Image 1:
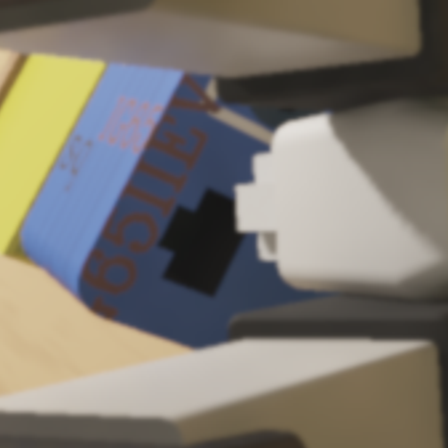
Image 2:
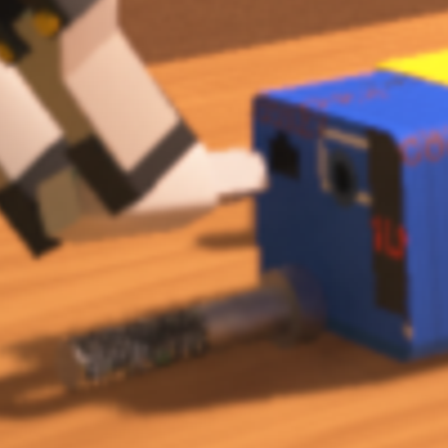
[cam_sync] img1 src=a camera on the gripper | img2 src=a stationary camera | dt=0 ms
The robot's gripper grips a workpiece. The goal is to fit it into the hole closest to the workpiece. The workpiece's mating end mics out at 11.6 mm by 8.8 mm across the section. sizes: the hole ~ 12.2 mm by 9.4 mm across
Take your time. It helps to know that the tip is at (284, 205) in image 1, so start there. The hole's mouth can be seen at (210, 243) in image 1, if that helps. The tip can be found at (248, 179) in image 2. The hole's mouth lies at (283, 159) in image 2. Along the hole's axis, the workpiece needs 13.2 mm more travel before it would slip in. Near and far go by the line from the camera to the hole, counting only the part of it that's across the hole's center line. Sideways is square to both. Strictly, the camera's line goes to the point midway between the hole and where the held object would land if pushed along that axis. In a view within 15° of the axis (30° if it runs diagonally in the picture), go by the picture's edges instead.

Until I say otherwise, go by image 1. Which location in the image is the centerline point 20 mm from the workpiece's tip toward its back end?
(359, 201)
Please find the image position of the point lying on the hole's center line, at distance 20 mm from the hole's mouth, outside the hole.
(273, 275)
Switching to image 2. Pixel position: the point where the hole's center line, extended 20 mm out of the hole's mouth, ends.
(200, 175)
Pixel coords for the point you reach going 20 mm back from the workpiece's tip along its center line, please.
(169, 189)
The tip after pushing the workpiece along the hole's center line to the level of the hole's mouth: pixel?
(303, 168)
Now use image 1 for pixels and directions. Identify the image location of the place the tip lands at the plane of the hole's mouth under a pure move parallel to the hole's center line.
(242, 190)
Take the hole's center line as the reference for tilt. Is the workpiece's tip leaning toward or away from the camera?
It's leaning away from the camera.
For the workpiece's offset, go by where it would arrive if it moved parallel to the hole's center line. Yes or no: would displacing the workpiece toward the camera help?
Yes
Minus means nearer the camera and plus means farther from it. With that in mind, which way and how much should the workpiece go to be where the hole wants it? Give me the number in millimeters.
-0.7 mm
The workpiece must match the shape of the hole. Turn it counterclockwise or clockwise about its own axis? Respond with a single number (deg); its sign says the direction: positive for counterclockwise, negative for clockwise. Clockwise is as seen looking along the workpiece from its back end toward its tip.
-27
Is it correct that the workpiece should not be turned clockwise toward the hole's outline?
No
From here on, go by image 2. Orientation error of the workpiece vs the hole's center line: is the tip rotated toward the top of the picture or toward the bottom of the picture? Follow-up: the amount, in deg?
down, 3 degrees
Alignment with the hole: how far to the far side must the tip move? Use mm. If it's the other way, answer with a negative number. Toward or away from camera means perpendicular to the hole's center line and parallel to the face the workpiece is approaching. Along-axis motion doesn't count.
7.0
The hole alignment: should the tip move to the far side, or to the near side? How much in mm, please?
far side, 7.0 mm
